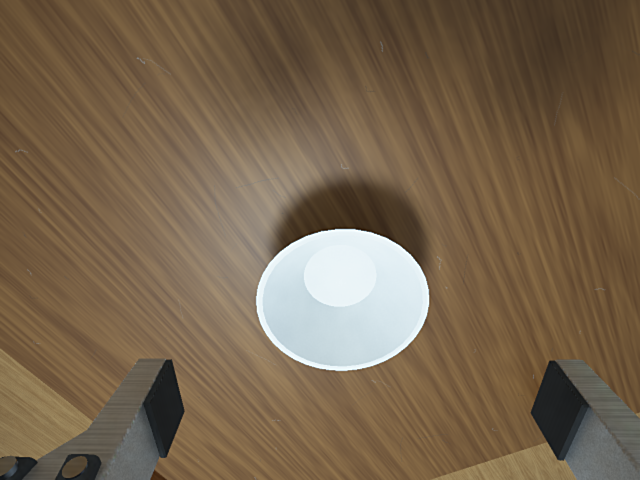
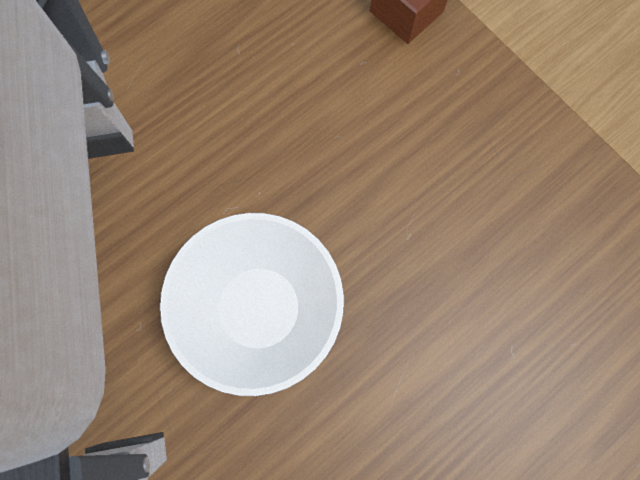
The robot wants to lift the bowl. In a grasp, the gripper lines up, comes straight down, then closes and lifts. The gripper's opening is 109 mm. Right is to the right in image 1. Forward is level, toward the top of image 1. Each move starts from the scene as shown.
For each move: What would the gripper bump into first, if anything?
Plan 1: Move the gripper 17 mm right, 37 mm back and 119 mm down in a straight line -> The bowl
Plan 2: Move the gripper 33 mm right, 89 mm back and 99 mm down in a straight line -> The bowl
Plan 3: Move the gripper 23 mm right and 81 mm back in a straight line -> Nothing
